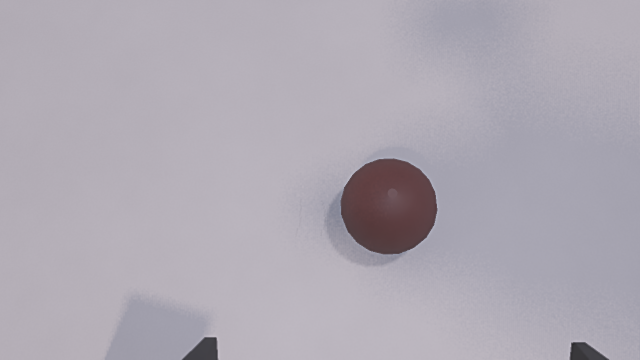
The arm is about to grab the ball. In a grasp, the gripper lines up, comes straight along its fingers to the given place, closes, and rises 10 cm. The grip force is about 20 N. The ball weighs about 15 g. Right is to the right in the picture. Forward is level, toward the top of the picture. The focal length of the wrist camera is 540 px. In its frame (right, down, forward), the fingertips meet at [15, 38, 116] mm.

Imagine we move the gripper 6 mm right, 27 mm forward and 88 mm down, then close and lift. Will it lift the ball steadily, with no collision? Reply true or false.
false

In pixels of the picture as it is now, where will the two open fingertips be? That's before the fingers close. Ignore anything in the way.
[287, 277] and [482, 278]

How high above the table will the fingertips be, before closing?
6 mm

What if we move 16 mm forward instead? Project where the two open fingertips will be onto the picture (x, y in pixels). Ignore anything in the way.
[221, 277] and [559, 280]
